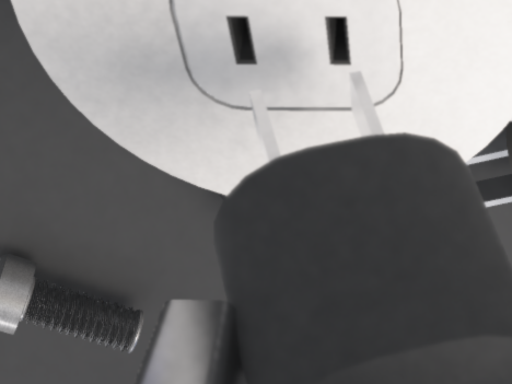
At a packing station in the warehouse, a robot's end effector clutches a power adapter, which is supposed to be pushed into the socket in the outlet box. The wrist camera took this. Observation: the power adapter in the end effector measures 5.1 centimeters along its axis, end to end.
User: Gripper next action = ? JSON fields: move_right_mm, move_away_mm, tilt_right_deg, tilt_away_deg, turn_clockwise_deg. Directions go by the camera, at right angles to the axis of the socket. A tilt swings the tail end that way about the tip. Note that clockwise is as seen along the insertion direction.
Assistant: {"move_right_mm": -3.0, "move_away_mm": -0.5, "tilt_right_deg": -17, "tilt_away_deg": 2, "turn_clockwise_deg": -1}
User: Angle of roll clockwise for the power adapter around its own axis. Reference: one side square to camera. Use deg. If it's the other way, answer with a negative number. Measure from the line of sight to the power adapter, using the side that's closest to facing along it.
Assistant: 8.8
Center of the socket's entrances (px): (290, 41)
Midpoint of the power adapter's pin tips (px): (307, 98)
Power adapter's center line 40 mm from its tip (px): (390, 352)
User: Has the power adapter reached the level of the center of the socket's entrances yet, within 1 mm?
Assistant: No
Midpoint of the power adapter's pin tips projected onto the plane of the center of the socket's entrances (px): (312, 47)
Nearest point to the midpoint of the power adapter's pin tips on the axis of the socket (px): (283, 91)
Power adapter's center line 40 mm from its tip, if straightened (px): (279, 359)
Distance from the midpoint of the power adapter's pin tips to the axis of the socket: 0.0030 m
